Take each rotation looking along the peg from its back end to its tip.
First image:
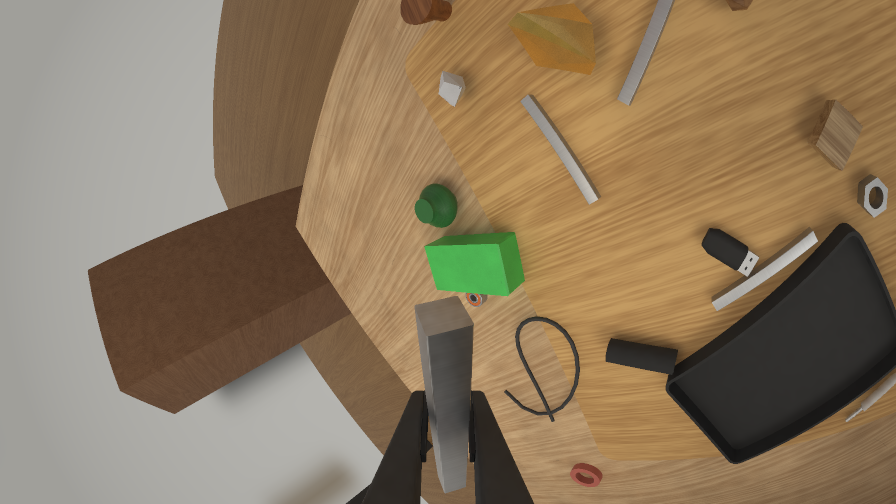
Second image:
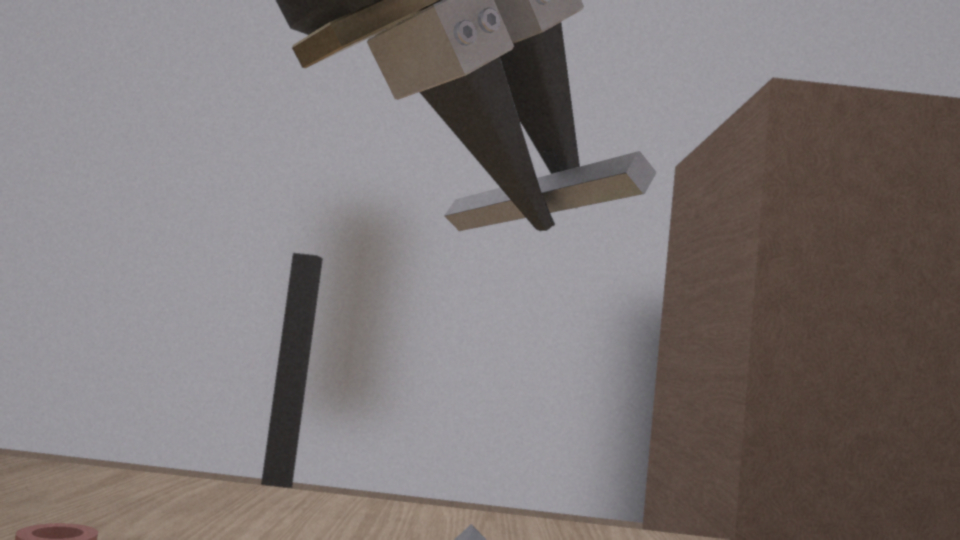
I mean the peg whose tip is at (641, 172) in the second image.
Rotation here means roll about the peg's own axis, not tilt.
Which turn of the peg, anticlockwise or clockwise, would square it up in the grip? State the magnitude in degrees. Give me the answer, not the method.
anticlockwise, 19°
